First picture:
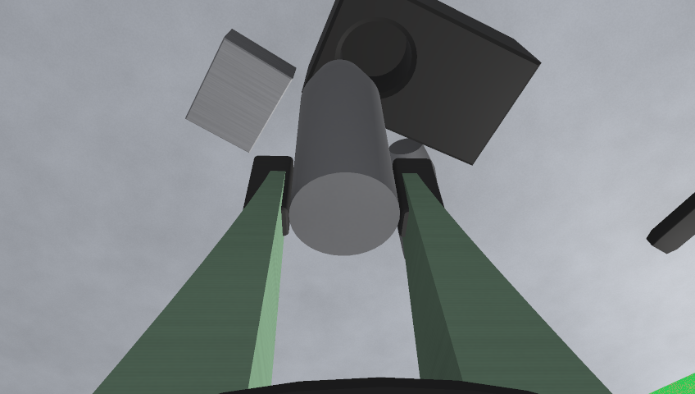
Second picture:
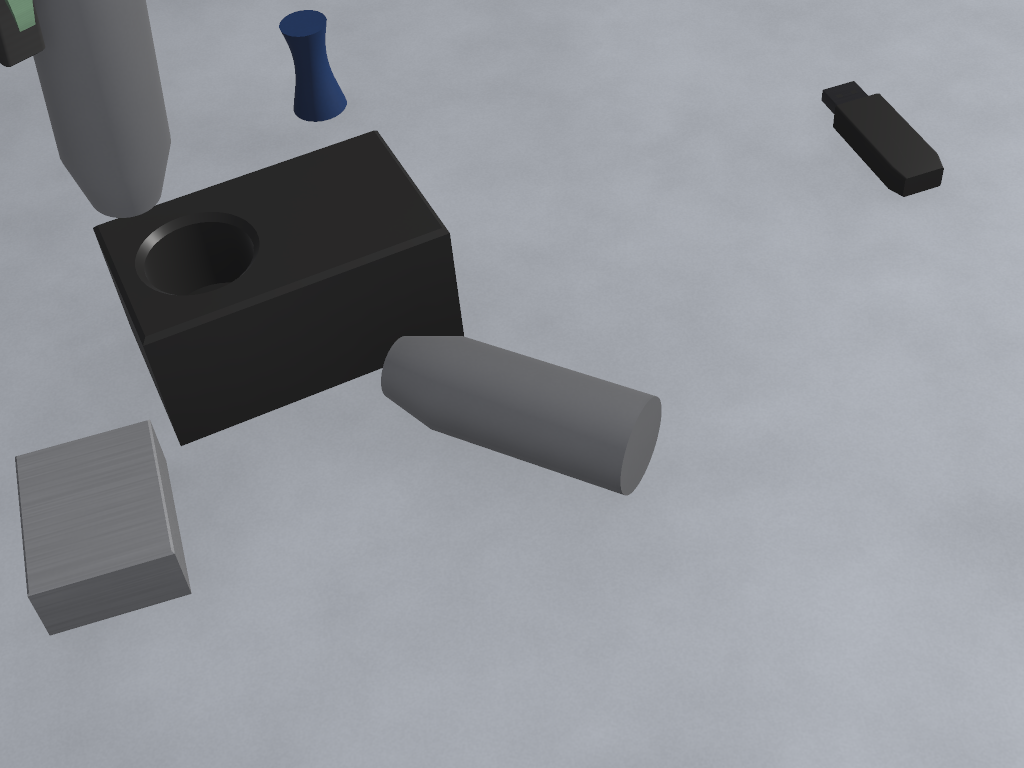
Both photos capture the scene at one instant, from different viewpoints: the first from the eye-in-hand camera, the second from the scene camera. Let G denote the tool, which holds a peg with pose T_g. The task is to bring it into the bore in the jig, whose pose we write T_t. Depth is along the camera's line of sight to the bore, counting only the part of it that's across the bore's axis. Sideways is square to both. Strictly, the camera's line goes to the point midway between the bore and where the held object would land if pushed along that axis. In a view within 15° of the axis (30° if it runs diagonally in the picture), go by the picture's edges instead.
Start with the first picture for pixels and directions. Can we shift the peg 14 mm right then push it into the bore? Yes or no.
No. Swing the peg's back end 7° to the near side, pivoting on its leading end. Then make that move, and guide it straight in.
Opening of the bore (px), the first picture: (375, 60)
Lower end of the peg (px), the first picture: (339, 83)
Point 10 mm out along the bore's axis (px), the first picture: (376, 67)
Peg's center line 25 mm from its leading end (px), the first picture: (341, 117)
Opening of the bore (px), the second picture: (197, 252)
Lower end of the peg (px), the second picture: (125, 193)
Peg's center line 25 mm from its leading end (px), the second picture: (108, 115)
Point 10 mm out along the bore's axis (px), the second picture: (188, 224)
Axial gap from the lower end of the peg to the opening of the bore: 30 mm
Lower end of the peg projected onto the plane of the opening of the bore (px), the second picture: (156, 281)
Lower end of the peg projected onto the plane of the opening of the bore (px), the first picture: (341, 59)
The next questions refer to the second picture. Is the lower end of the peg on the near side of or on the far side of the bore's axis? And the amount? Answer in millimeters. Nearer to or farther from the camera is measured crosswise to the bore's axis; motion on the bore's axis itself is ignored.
7 mm to the near side
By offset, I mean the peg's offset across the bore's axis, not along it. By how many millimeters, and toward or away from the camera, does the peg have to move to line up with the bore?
7 mm away from the camera.
